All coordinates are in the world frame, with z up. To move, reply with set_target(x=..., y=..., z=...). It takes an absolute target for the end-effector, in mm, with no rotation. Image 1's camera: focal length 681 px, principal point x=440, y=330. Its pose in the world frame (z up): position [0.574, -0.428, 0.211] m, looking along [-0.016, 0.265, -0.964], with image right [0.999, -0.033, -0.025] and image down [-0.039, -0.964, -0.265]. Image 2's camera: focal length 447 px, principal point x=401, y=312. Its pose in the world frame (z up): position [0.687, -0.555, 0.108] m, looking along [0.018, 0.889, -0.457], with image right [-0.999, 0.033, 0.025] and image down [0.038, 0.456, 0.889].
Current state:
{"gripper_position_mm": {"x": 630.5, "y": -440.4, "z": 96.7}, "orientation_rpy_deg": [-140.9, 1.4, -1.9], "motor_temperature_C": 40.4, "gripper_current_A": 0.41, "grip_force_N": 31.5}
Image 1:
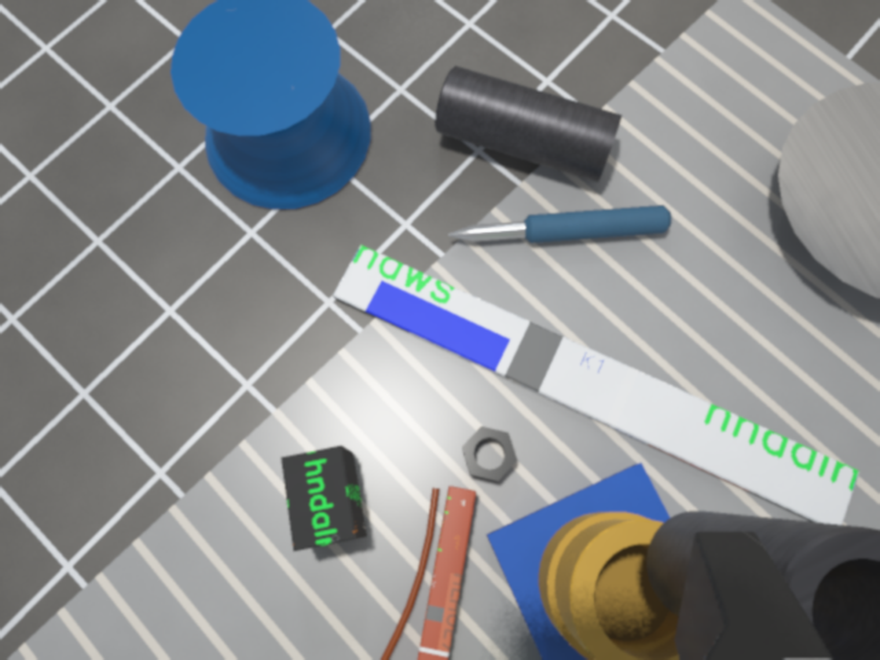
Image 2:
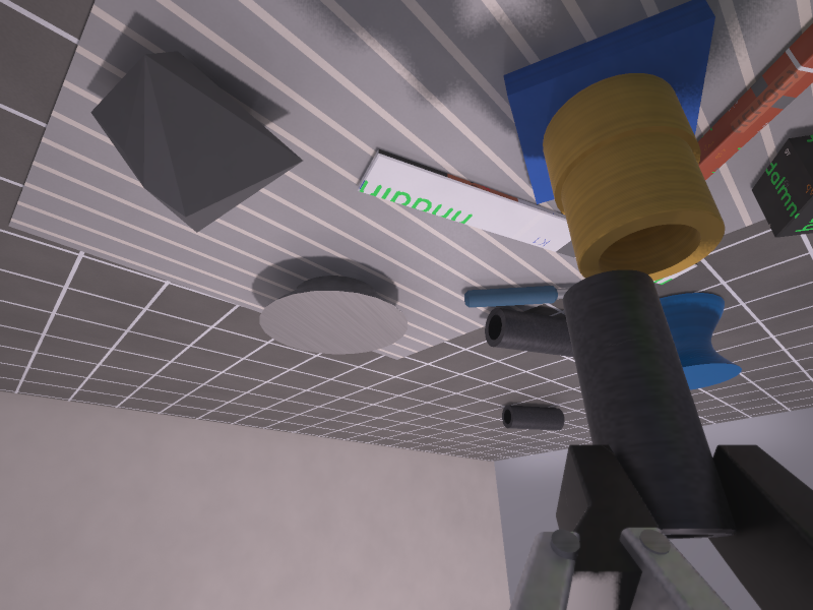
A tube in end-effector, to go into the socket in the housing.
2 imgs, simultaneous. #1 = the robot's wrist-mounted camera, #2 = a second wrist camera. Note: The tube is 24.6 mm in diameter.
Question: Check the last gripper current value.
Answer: 0.41 A
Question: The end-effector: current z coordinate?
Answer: 96.7 mm
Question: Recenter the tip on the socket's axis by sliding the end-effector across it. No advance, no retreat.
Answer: set_target(x=620.1, y=-448.5, z=96.7)
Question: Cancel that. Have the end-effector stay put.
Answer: set_target(x=630.5, y=-440.4, z=96.7)
